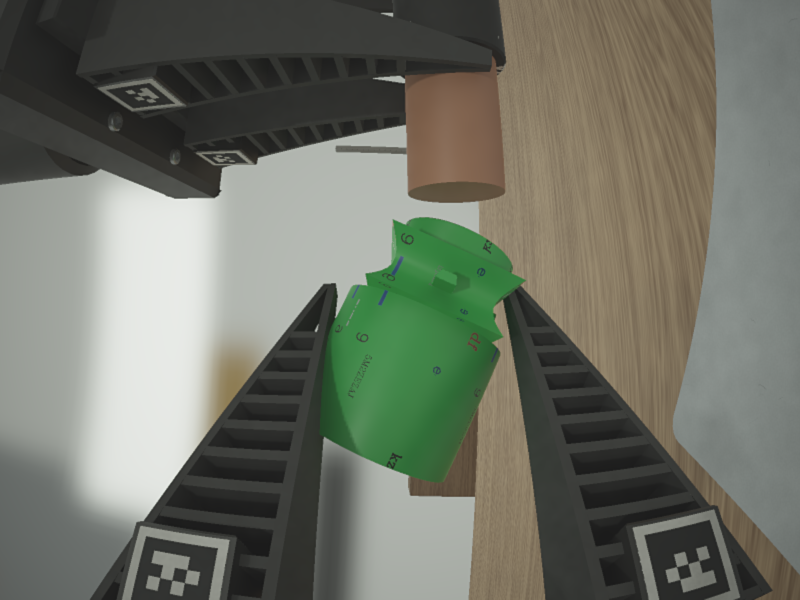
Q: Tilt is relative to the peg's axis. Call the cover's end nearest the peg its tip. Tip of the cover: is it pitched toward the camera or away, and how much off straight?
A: Away, 16°
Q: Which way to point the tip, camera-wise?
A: Toward the camera.
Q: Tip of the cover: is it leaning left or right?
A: Right.
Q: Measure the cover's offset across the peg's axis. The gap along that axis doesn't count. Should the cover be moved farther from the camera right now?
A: No
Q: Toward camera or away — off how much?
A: 5 mm away from the camera.
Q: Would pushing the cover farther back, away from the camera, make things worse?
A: Yes
